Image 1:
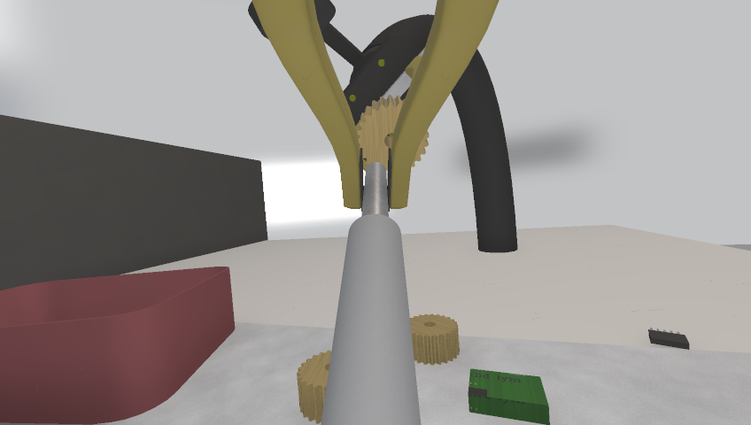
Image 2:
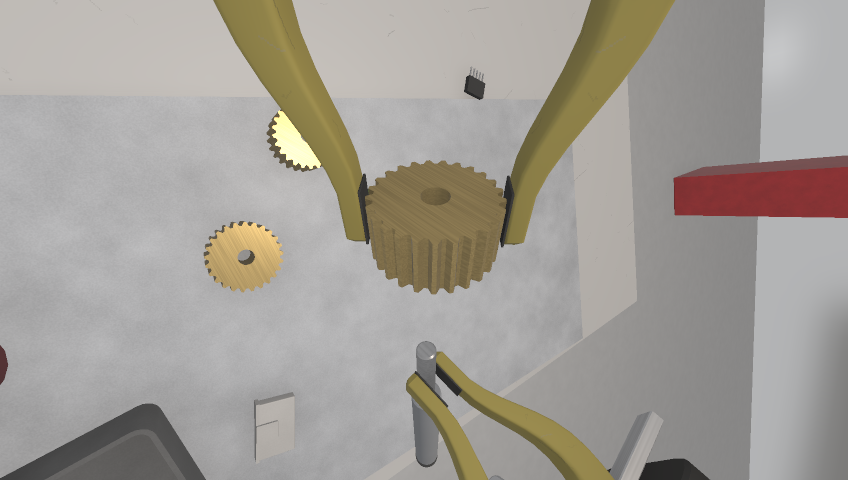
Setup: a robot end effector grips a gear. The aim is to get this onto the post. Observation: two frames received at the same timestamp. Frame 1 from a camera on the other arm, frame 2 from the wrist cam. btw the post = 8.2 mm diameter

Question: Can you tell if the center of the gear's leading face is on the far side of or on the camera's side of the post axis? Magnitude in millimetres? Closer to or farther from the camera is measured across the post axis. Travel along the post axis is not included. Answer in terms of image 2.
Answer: Far side, 9 mm
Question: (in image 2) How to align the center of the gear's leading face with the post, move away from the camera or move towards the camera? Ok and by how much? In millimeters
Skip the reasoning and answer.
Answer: Towards, 9 mm
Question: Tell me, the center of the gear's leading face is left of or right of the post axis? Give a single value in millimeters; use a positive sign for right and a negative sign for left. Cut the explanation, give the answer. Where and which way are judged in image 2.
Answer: 2
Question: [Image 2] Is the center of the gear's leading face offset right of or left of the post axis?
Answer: Right
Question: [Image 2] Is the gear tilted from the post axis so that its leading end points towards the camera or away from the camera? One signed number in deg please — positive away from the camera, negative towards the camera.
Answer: 0
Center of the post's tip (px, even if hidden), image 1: (375, 171)
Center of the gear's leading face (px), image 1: (392, 140)
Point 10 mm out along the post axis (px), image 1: (376, 161)
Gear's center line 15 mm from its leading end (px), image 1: (391, 131)
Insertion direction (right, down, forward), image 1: [-0.01, 0.54, -0.84]
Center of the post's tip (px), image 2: (426, 349)
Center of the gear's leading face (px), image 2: (434, 245)
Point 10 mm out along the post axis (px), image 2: (426, 336)
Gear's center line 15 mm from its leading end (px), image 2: (435, 207)
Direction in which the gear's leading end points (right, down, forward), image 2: [0.00, 0.73, 0.68]
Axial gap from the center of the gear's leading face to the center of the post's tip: 49 mm
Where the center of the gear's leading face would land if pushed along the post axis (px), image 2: (432, 329)
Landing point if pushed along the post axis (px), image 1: (397, 181)
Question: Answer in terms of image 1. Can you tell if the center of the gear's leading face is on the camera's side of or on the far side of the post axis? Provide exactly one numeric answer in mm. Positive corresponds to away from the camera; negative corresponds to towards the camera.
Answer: 5
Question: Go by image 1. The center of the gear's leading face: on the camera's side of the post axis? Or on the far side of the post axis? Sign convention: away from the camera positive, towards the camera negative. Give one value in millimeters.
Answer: 5
